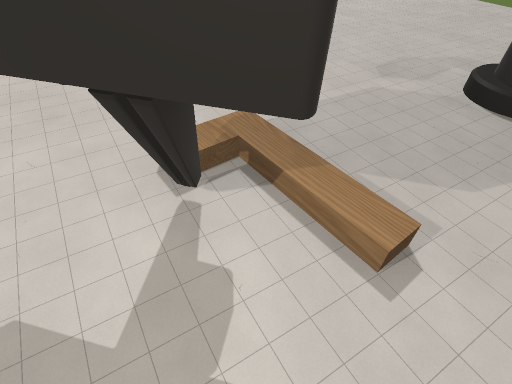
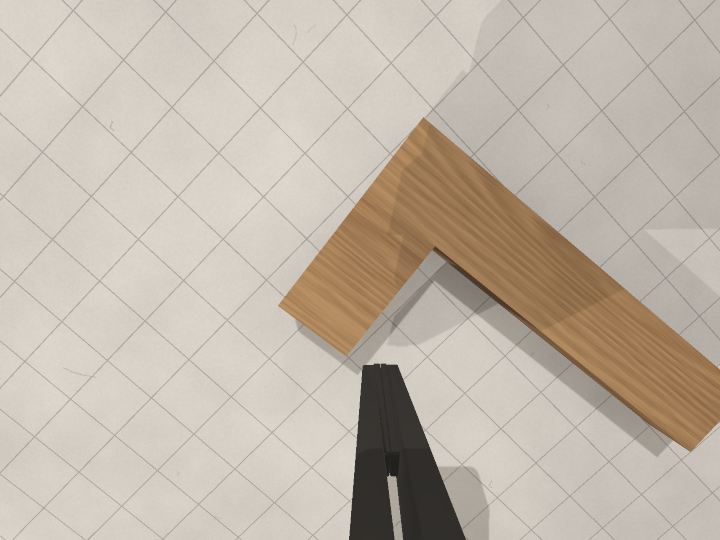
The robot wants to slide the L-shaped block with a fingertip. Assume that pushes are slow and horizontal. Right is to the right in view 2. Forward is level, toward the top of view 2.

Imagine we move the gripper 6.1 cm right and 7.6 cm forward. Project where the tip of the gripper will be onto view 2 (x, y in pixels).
(562, 156)

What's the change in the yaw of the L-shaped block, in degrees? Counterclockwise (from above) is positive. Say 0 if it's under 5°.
-33
